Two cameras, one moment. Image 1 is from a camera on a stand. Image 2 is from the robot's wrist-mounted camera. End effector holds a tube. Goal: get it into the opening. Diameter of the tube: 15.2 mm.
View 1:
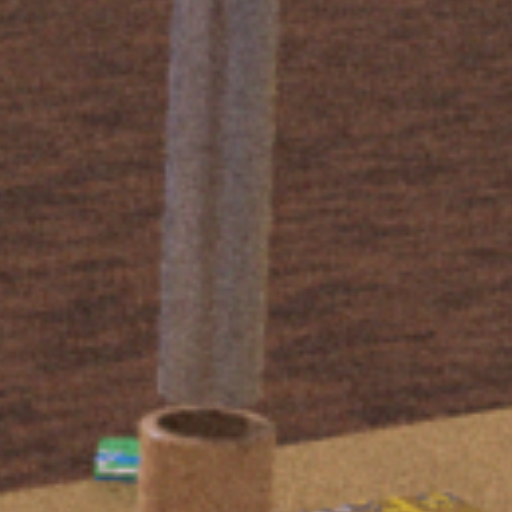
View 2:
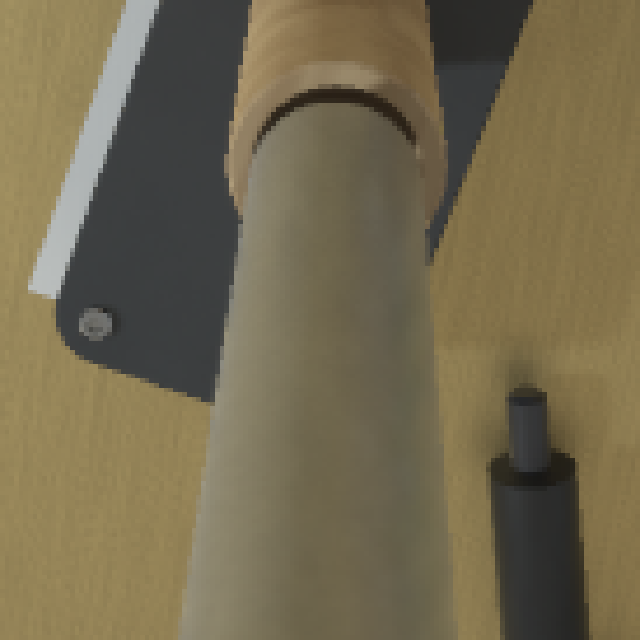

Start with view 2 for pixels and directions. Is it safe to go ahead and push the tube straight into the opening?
Yes. It's lined up and straight, so guide it straight in.
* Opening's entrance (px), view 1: [208, 424]
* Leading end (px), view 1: [209, 393]
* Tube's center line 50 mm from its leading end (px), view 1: [223, 57]
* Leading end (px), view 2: [335, 184]
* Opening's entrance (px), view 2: [336, 168]
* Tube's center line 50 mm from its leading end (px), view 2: [326, 432]
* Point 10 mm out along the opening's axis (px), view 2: [336, 205]
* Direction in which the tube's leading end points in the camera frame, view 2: [0.07, -0.21, 0.97]
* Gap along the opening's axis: 0.0046 m
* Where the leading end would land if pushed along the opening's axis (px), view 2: [335, 167]
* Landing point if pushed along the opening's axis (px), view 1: [208, 424]
